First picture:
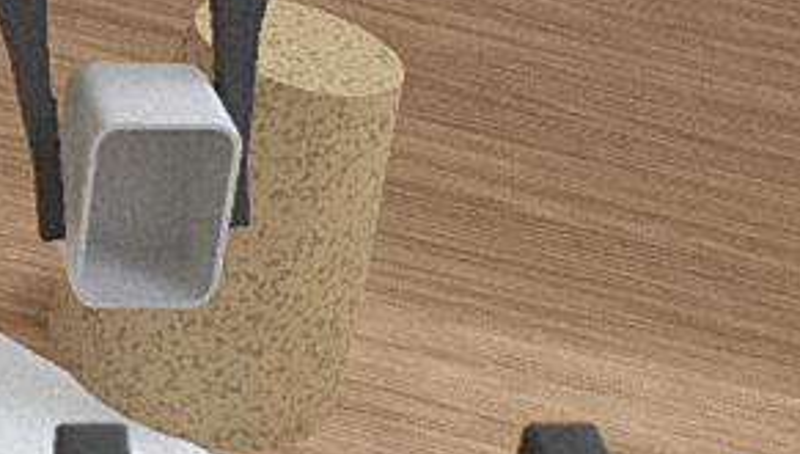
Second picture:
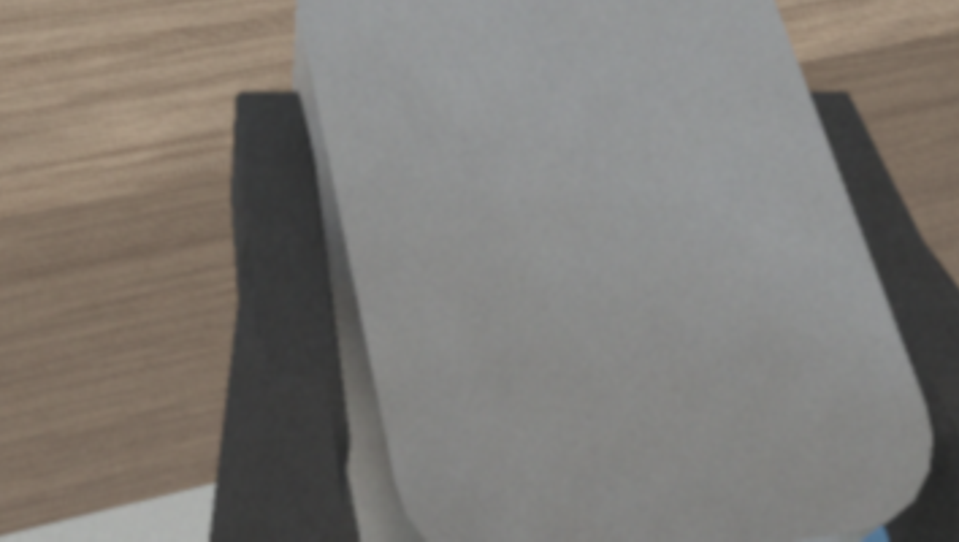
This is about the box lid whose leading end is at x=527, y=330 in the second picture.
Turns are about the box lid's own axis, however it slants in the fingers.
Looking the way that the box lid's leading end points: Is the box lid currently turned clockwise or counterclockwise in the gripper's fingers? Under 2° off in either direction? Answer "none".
counterclockwise
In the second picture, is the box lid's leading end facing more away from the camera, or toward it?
away
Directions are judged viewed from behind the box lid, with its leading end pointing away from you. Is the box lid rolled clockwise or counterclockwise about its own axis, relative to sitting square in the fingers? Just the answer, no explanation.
counterclockwise
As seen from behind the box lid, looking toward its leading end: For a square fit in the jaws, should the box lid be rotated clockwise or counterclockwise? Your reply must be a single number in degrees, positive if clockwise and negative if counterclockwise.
7
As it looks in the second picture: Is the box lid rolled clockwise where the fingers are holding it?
no
